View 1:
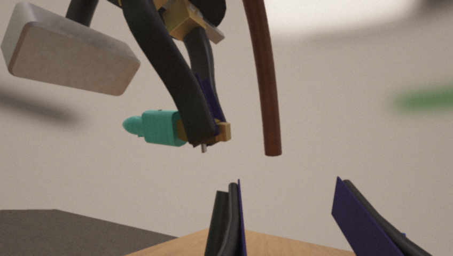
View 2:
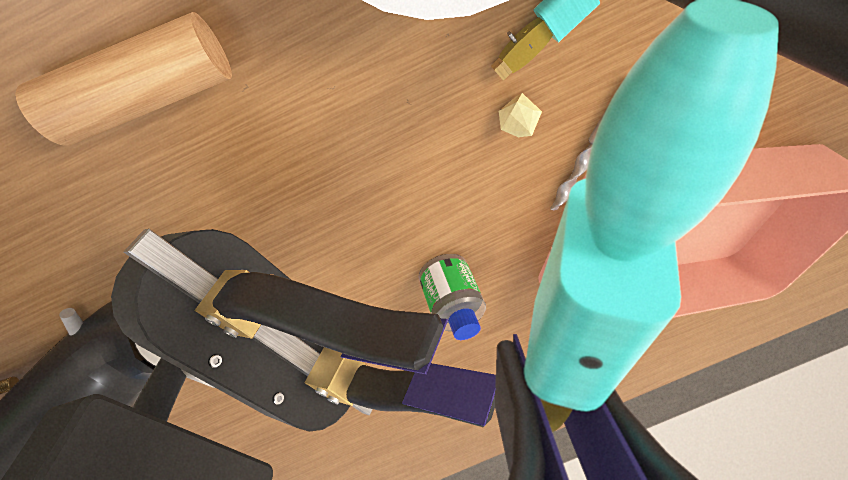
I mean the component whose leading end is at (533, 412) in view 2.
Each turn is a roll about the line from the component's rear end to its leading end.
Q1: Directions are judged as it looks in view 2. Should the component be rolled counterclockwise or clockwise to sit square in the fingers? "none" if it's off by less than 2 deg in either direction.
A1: counterclockwise
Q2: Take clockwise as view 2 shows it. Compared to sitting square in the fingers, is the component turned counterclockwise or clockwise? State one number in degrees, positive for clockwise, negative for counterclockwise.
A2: 17
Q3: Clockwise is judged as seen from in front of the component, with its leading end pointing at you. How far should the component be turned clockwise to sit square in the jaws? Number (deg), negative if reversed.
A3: 17
